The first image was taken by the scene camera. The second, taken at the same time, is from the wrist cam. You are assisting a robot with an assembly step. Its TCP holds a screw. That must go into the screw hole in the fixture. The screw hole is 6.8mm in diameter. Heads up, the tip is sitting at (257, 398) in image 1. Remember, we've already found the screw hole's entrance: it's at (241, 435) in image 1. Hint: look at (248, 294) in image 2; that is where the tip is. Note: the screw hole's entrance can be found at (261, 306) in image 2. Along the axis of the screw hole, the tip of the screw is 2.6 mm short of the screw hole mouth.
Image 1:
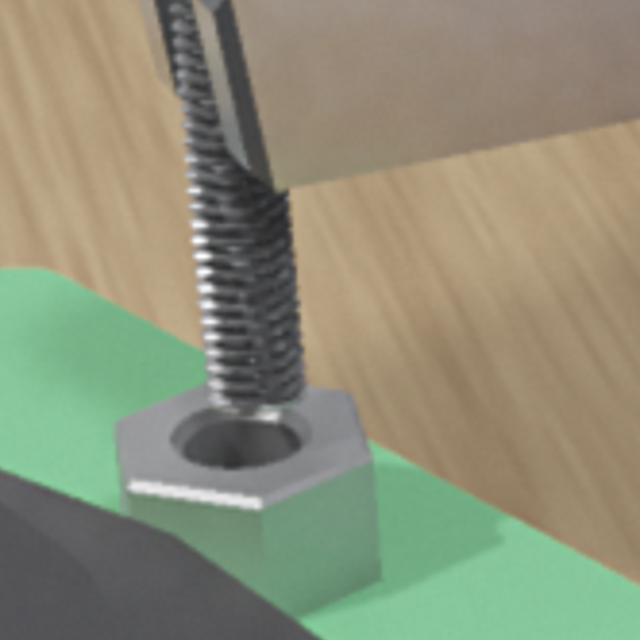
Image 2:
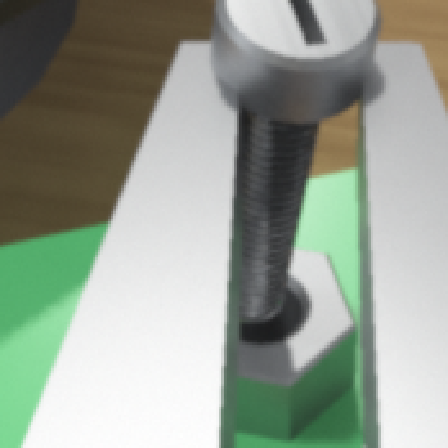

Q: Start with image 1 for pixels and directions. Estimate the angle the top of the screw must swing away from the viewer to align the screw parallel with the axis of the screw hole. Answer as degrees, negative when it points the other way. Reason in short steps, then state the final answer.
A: Tip at (257, 398)
10 mm back along its center line: (242, 233)
If it were straight, that would be at (245, 241)
The difference has a component of 9.5 px away from the viewer
At about 7.53 px/mm, that's 9.5 / 7.53 = 1.3 mm
Its top leans asin(1.3 / 10) = 7° that way, so its tip points toward the viewer
=> -7
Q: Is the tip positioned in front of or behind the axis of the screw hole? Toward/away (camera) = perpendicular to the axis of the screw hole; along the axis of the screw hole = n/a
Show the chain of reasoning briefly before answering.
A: Image 1: tip at (257, 398), screw hole at (241, 435)
Image 2: tip at (248, 294), screw hole at (261, 306)
Let g be the gap along the axis, d the offset away from image 1's camera, and s the offset to the right in image 1
s ≈ 1.1 mm
In image 1 it looks 2.0 mm out along the axis: 0.88 g + 0.47 d = 2.0
In image 2 it looks -1.0 mm across the axis (right is positive): 0.94 d - 0.35 s = -1.0
Solving: g = 2.6 mm, d = -0.7 mm
=> in front
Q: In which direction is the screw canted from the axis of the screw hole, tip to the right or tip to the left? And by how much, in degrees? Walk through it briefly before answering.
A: Tip at (257, 398)
10 mm back along its center line: (242, 233)
If it were straight, that would be at (245, 241)
The difference has a component of 2.1 px to the left
At about 17.58 px/mm, that's 2.1 / 17.58 = 0.1 mm
Its top leans asin(0.1 / 10) = 1° that way, so its tip points to the right
=> right, 1°
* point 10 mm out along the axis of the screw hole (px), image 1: (228, 279)
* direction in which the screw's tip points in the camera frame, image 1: [0.09, 0.97, 0.21]
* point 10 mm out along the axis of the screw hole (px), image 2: (260, 227)
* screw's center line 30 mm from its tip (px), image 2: (294, 36)
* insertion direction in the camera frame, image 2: [-0.02, 0.69, 0.73]
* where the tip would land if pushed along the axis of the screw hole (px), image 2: (249, 314)
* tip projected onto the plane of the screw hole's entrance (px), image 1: (260, 438)
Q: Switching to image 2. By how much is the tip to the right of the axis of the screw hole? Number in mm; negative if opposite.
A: -1.0
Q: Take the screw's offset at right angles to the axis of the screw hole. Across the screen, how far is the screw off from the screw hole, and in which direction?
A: 1.0 mm to the left
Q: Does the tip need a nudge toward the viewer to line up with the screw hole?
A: no
